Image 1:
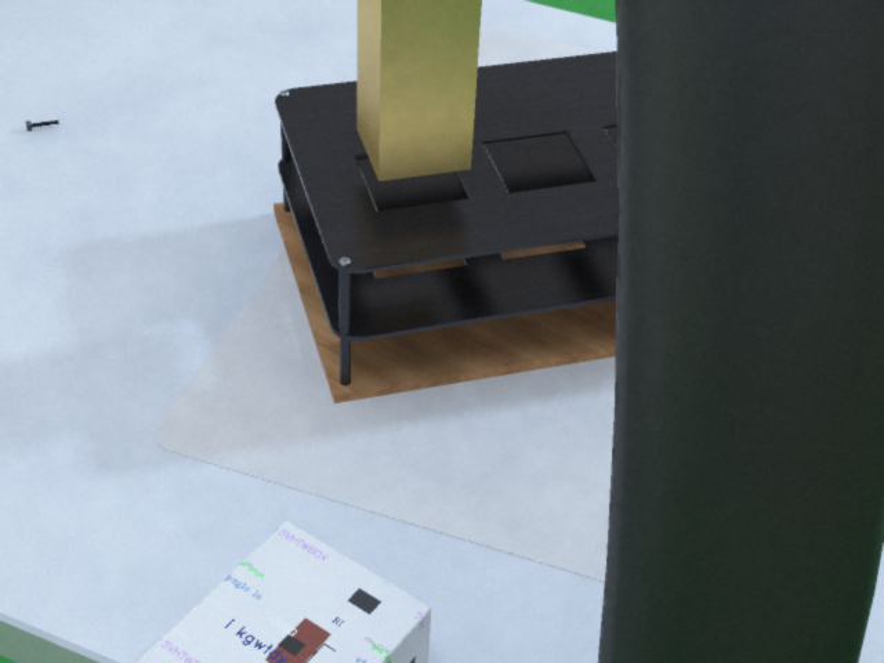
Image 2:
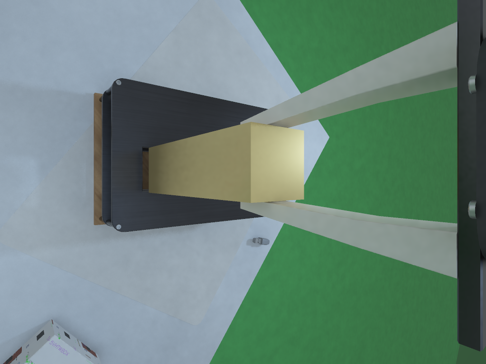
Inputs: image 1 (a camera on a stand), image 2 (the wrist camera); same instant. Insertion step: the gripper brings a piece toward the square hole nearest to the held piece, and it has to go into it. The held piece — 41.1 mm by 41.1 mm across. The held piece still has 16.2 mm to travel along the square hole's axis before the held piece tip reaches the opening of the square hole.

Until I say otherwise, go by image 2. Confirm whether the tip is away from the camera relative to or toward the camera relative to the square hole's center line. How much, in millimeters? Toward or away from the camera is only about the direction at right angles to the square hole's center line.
0.6 mm toward
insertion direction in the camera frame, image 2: [-0.62, 0.00, 0.78]
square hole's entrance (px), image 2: (163, 169)
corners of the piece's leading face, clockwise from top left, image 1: (356, 128), (444, 117), (470, 169), (378, 181)
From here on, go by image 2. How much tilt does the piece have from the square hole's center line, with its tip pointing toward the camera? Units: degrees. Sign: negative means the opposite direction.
0
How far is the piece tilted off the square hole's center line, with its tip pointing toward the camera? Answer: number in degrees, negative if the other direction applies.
0
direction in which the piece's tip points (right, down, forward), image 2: [-0.62, 0.00, 0.78]
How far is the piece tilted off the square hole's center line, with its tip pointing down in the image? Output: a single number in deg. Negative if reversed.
0
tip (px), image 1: (412, 148)
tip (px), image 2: (170, 170)
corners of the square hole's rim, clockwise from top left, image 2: (143, 147), (182, 150), (182, 189), (143, 190)
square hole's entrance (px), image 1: (412, 176)
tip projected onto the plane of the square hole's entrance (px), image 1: (411, 178)
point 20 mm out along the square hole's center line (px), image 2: (172, 169)
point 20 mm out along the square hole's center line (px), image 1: (413, 139)
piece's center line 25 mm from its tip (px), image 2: (181, 169)
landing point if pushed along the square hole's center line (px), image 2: (163, 171)
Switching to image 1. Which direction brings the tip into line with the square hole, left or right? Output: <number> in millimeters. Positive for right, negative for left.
0.1
